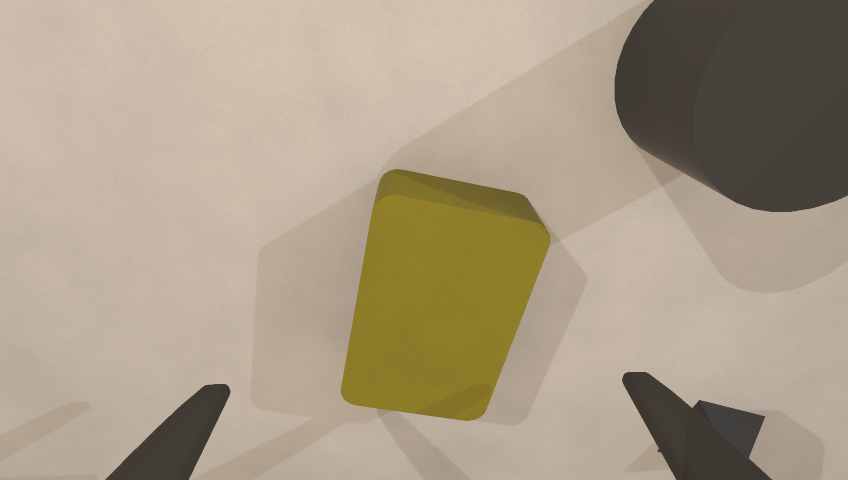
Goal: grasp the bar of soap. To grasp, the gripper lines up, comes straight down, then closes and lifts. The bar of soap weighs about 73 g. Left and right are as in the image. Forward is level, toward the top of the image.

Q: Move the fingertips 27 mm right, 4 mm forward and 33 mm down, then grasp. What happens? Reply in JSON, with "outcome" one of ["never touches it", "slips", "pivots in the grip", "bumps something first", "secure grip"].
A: {"outcome": "secure grip"}

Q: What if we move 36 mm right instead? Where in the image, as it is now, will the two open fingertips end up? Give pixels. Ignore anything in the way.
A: (363, 387) and (754, 376)

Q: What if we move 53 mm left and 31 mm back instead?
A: (72, 467) and (426, 456)

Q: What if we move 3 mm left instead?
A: (220, 389) and (613, 377)

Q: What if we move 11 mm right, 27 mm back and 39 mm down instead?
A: (313, 364) and (593, 356)

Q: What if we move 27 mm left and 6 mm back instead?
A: (137, 407) and (522, 396)

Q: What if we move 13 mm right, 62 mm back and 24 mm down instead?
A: (319, 459) and (596, 451)

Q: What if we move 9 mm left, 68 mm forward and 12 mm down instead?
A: (150, 127) and (620, 114)
